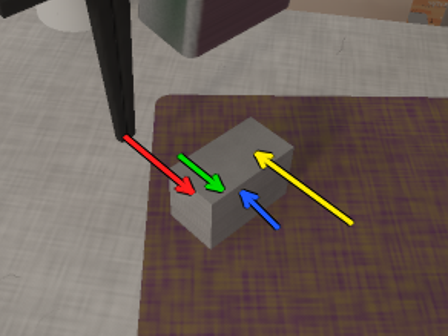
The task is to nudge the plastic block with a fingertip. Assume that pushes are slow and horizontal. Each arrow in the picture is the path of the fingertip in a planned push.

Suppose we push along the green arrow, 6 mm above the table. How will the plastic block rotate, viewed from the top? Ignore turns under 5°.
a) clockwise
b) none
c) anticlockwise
b

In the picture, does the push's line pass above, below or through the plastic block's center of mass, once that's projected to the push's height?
Through it

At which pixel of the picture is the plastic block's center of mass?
[231, 181]

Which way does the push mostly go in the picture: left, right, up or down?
right

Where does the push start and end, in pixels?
From [180, 156] to [221, 189]
